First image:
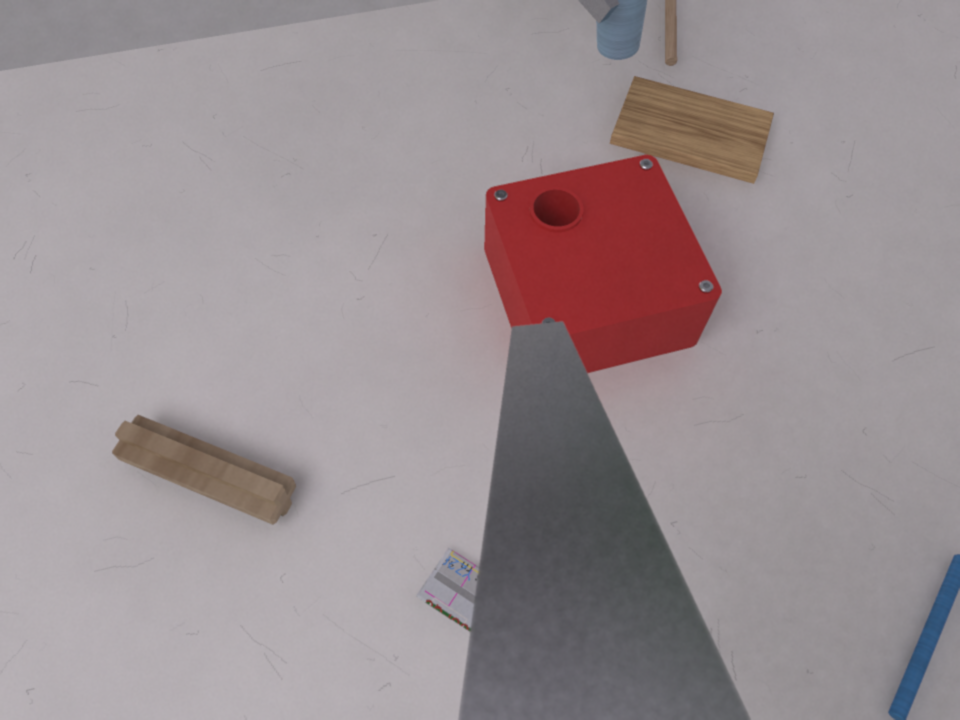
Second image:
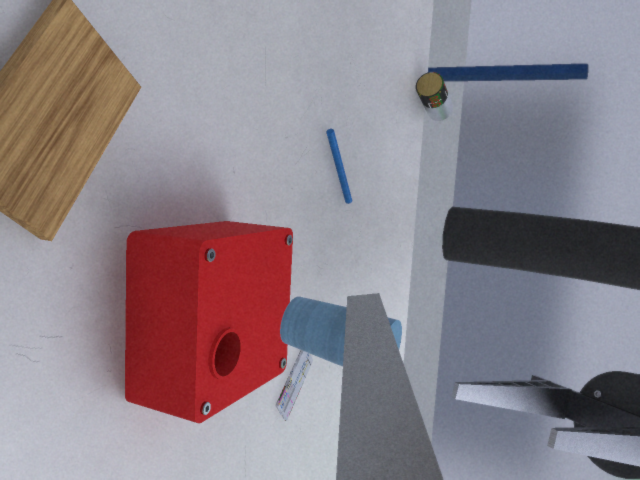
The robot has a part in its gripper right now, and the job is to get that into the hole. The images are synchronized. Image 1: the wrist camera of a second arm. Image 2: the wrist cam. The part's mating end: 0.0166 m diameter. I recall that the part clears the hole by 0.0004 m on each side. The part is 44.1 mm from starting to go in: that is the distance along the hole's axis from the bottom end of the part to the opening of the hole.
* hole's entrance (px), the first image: (556, 207)
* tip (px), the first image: (618, 44)
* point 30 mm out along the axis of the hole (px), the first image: (564, 152)
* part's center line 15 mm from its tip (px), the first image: (620, 8)
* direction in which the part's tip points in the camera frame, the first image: [0.08, 0.47, 0.88]
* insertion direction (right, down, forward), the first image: [-0.02, 0.48, 0.88]
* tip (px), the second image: (293, 320)
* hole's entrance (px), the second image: (228, 354)
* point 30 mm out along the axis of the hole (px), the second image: (295, 369)
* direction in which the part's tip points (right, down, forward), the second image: [-0.88, -0.21, 0.43]
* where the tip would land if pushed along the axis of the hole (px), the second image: (178, 298)
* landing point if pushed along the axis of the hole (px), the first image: (600, 134)
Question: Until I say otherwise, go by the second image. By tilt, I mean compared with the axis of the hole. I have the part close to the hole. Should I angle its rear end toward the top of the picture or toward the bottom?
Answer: Top
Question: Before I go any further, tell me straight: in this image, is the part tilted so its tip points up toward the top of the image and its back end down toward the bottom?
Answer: Yes
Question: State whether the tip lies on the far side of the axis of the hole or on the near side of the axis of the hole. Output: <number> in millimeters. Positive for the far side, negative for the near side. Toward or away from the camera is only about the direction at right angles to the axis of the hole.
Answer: -38.2
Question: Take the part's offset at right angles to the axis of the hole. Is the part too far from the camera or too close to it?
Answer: Too close to the camera, by 38.2 mm.
